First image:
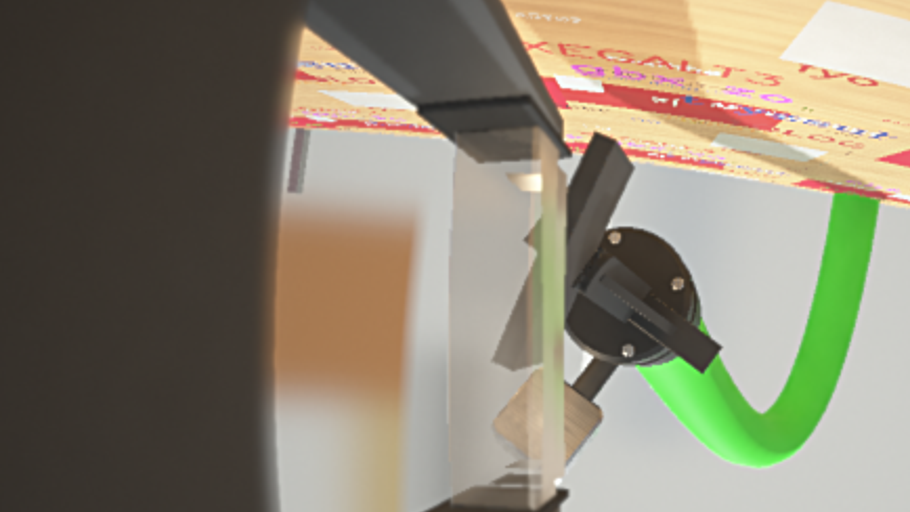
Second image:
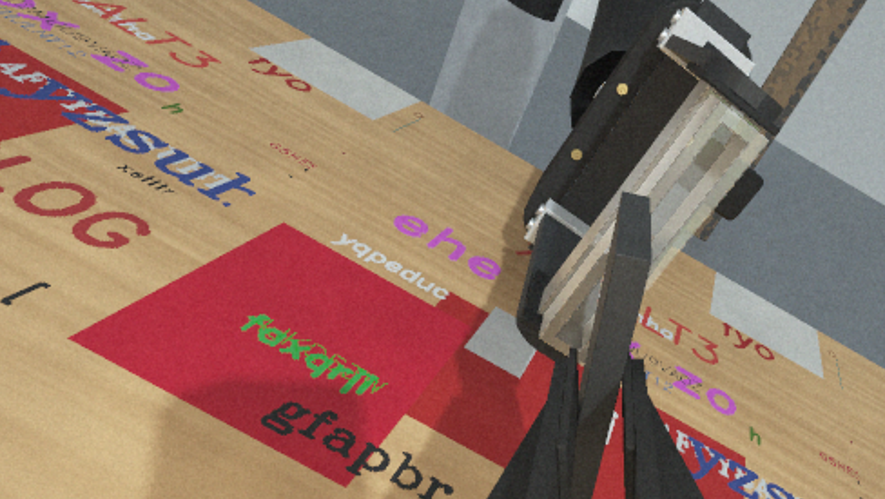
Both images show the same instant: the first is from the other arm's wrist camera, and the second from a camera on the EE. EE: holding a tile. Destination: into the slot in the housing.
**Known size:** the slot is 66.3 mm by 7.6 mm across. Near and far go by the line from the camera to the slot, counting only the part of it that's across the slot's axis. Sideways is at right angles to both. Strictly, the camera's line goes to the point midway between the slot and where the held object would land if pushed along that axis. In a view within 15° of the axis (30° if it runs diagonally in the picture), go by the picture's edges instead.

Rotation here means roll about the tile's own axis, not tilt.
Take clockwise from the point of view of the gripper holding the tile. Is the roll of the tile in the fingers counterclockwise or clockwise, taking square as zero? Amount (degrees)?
Clockwise, 12°

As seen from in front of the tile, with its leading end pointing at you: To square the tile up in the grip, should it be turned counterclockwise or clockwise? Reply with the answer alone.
Clockwise
